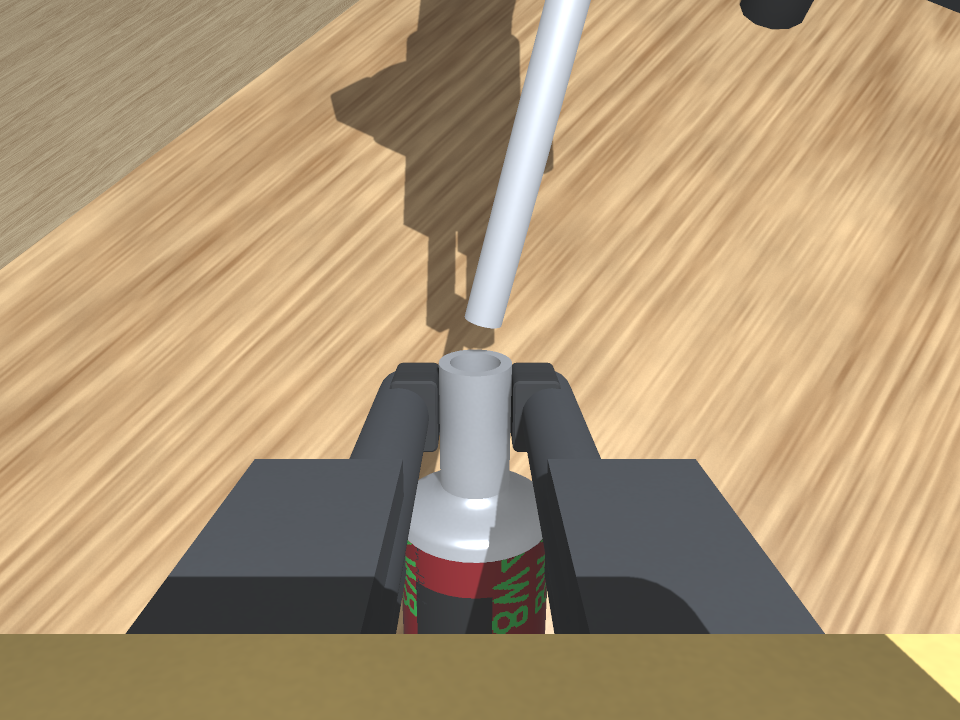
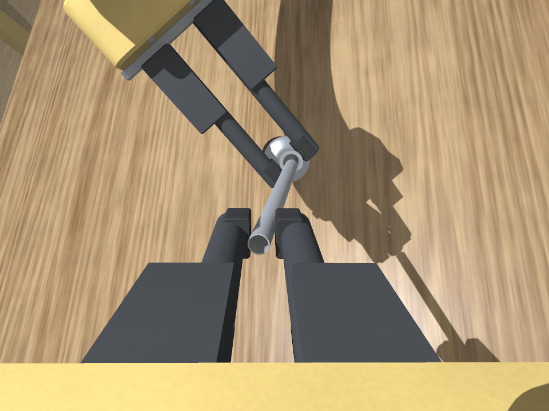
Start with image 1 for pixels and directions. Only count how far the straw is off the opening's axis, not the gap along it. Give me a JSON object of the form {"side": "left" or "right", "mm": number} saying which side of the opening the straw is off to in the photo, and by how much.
{"side": "right", "mm": 1.7}
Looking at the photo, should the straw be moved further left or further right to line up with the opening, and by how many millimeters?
Further left, 1.7 mm
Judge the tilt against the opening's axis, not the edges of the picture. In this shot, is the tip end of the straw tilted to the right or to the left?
It's tilted to the left.
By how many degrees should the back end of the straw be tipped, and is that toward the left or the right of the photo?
14°, toward the left.
